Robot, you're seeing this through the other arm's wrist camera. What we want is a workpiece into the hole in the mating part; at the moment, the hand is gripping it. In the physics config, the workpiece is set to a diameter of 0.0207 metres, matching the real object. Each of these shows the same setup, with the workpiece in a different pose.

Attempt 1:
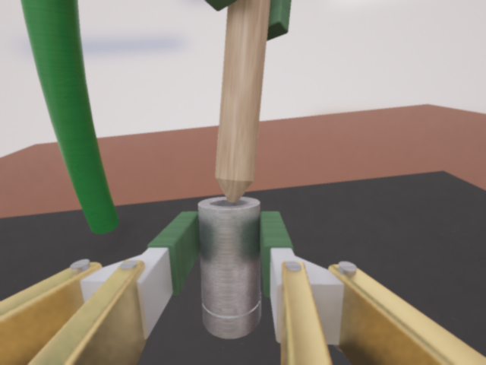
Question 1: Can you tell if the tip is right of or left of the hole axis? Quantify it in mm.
right, 1.8 mm
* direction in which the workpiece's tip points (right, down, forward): [-0.09, 0.99, 0.09]

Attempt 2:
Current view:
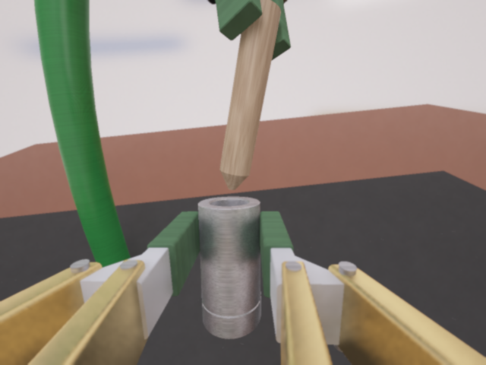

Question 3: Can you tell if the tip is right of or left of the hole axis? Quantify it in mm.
right, 1.7 mm
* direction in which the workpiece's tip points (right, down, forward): [-0.18, 0.95, 0.25]

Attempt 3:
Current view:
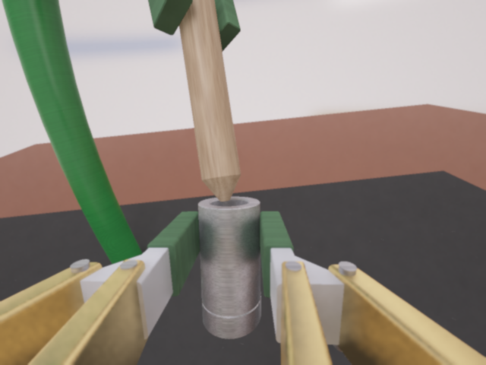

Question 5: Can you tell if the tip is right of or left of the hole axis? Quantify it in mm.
left, 2.3 mm
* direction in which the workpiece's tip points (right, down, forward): [0.15, 0.99, -0.01]

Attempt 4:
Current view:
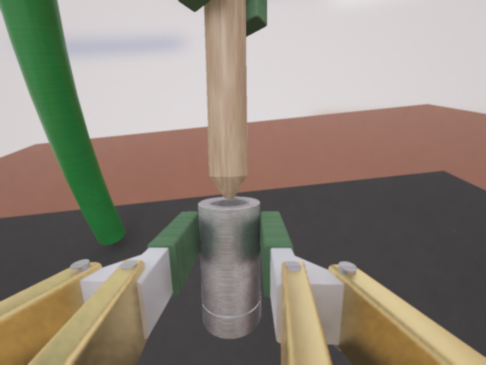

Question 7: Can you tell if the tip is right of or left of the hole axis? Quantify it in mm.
0.0 mm
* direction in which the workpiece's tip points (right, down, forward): [0.02, 0.99, 0.10]

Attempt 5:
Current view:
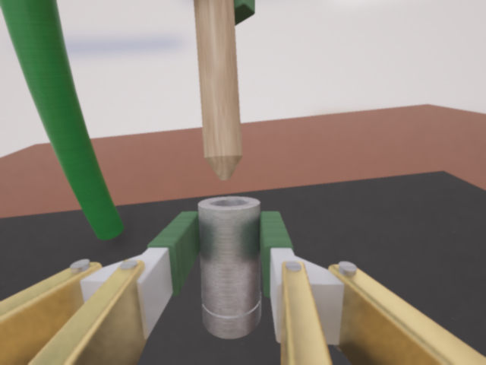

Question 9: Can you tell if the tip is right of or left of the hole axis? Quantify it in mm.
left, 2.0 mm
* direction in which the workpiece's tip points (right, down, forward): [0.06, 1.00, 0.06]

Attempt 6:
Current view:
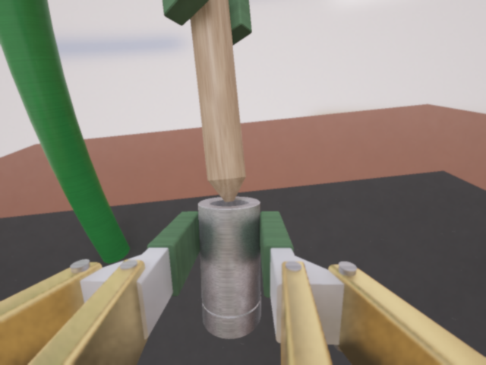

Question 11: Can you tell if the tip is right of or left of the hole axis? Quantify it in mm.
0.0 mm
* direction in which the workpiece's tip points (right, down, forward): [0.10, 0.99, 0.05]

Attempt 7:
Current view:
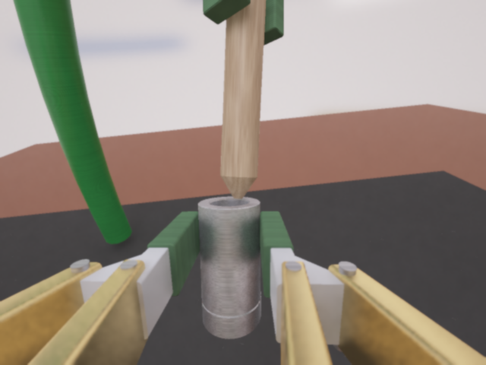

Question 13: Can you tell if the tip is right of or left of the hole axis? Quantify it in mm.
right, 4.9 mm
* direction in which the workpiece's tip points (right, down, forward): [-0.04, 1.00, 0.07]

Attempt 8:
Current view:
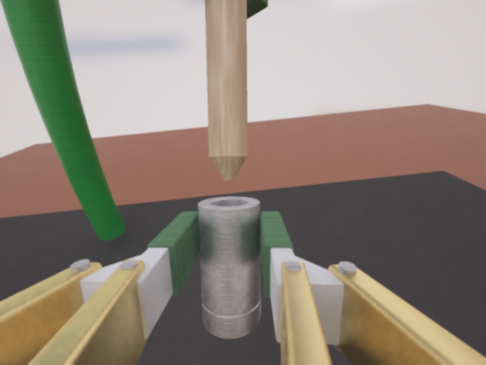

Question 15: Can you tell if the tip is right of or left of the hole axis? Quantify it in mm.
0.0 mm
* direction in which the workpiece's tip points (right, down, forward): [0.01, 1.00, 0.10]
